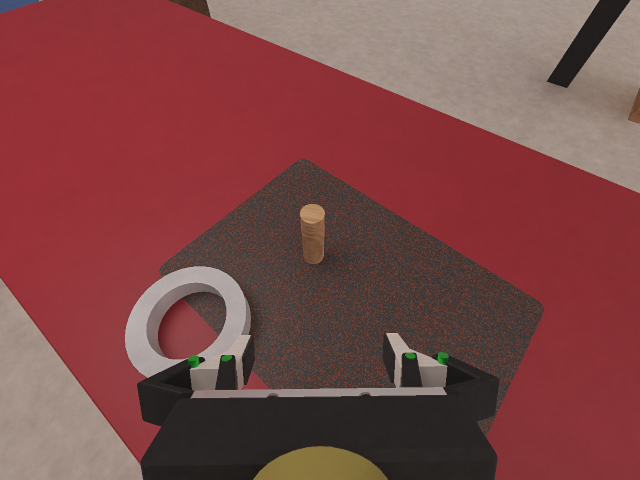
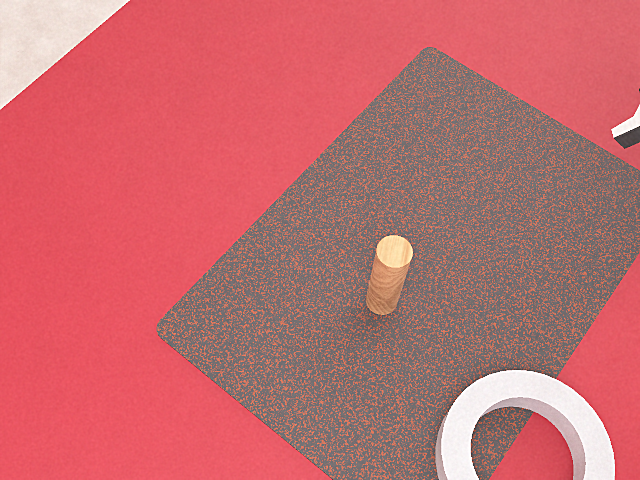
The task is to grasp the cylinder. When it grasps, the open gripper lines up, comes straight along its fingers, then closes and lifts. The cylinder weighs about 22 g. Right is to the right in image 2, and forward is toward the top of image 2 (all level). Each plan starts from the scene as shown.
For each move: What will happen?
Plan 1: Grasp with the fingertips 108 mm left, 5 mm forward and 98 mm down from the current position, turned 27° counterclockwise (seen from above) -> The fingers miss it, and close on air.
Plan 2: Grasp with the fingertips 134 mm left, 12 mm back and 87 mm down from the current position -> It's held firmly, and lifts cleanly.
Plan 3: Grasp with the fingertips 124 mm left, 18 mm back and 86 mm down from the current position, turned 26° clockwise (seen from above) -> It slips out as the fingers close.
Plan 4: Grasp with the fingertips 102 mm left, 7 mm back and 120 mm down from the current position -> The fingers miss it, and close on air.
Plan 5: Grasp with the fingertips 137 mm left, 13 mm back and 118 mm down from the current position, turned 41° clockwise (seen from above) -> It's held firmly, and lifts cleanly.
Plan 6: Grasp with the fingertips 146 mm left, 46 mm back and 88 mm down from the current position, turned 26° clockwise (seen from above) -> A finger hits the cylinder on the way in.
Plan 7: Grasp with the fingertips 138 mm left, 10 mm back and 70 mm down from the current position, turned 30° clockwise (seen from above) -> It's held firmly, and lifts cleanly.
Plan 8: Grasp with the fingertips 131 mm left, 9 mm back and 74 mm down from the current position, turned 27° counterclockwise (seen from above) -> It's held firmly, and lifts cleanly.
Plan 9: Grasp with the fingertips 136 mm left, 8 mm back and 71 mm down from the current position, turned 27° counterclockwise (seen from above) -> It's held firmly, and lifts cleanly.
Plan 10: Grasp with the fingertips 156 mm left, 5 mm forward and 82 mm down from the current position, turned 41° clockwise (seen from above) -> It's held firmly, and lifts cleanly.
